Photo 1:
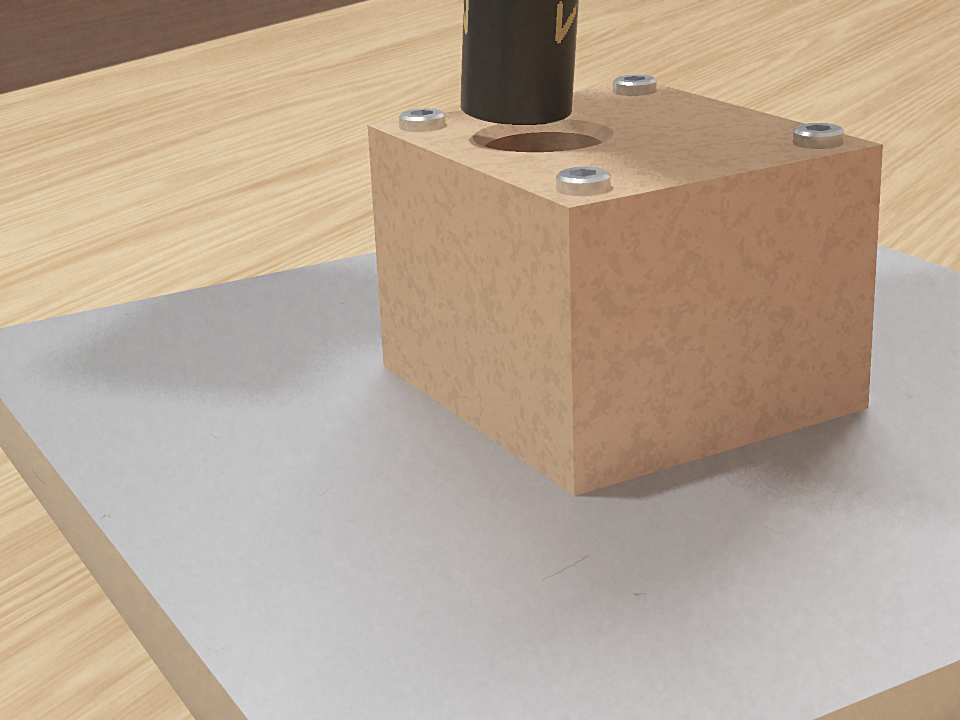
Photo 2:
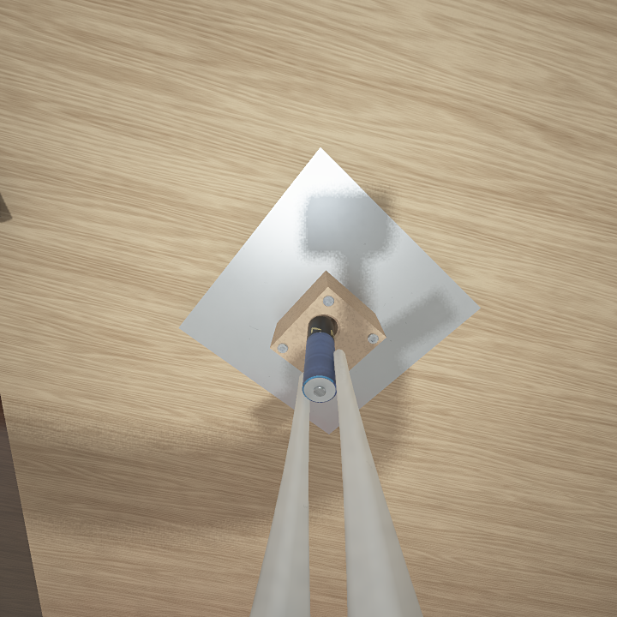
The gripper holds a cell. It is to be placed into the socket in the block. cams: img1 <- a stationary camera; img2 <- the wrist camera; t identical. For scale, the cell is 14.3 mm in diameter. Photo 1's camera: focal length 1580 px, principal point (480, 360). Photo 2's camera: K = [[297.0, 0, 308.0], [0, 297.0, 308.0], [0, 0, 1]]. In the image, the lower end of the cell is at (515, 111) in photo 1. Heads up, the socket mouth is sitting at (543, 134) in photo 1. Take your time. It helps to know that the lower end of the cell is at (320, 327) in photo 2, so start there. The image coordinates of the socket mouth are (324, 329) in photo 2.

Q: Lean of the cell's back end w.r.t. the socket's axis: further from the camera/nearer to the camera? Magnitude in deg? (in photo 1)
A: 2.7 degrees nearer
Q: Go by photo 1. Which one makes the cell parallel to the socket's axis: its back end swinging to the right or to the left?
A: Left
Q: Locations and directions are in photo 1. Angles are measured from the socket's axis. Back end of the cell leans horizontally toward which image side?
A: Right
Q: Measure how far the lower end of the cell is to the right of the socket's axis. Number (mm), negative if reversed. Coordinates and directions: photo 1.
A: -3
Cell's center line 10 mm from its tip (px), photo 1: (519, 33)
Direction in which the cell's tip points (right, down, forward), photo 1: [-0.04, 0.91, 0.41]
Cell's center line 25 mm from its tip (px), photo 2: (320, 353)
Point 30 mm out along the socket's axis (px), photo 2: (326, 356)
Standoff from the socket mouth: 3 mm
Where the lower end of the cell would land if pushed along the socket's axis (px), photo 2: (320, 324)
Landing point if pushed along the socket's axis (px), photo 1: (516, 138)
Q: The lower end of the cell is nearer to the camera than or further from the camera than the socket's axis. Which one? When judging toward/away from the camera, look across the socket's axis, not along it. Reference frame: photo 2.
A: Nearer
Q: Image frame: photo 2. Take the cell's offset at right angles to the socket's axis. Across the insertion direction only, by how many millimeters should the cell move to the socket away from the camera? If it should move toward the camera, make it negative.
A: +3 mm
